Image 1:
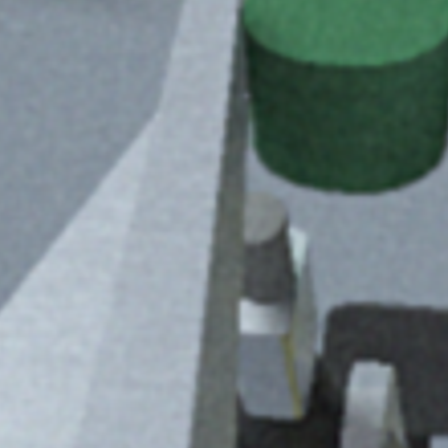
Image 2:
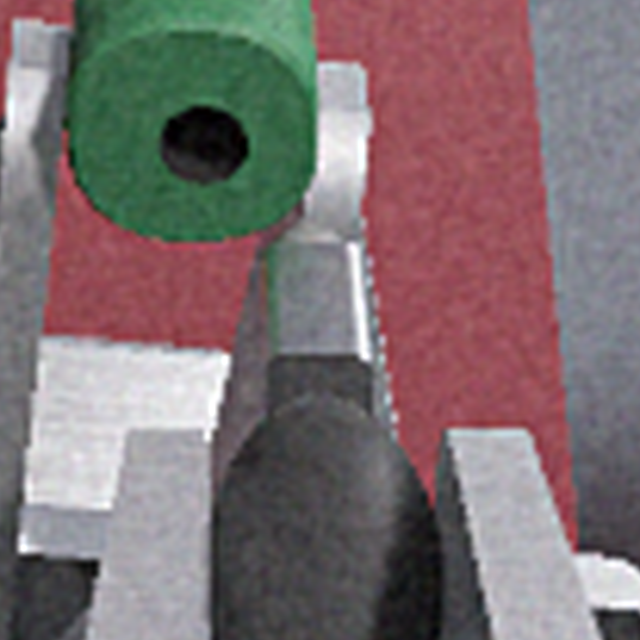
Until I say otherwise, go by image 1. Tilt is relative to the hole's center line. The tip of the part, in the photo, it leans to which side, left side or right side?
left
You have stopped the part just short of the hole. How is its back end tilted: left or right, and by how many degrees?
Right, 3°
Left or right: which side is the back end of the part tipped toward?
Right
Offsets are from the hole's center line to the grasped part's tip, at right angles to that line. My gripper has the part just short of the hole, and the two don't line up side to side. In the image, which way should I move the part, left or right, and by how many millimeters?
Right, 9 mm
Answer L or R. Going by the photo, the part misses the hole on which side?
L
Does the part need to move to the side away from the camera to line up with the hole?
Yes
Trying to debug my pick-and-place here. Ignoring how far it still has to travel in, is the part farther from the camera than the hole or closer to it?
Closer
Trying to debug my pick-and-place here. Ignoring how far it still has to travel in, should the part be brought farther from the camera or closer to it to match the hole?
Farther
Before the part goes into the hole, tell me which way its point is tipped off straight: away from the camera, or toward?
Toward
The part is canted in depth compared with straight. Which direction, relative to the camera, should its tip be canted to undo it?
Away from the camera
